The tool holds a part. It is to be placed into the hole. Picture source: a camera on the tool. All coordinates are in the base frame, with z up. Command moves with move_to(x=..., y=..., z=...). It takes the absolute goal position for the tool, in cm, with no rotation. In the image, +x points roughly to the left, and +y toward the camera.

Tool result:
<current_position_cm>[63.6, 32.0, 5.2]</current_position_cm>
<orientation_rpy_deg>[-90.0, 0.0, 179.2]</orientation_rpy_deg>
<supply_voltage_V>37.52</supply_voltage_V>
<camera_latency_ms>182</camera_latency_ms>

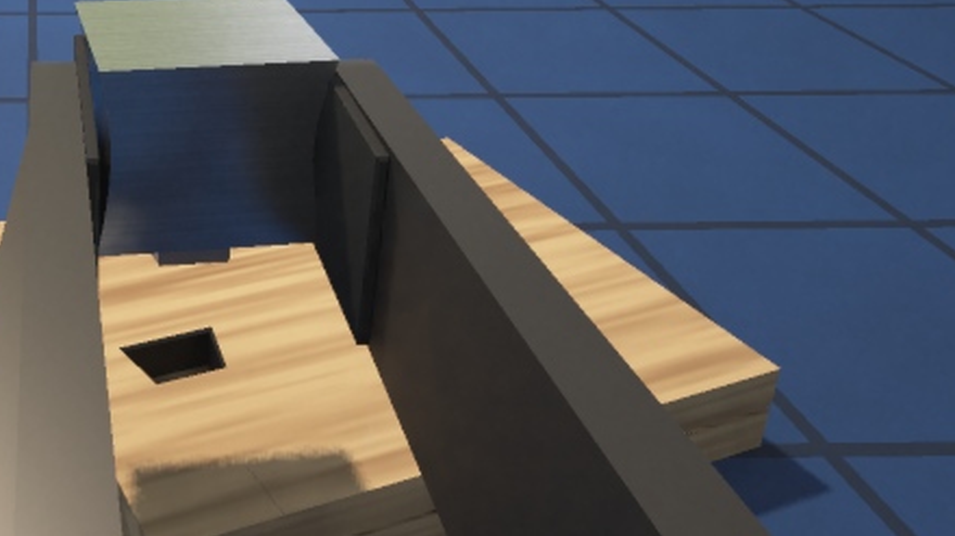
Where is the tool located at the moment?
[63.6, 32.0, 5.2]
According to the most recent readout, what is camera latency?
182 ms
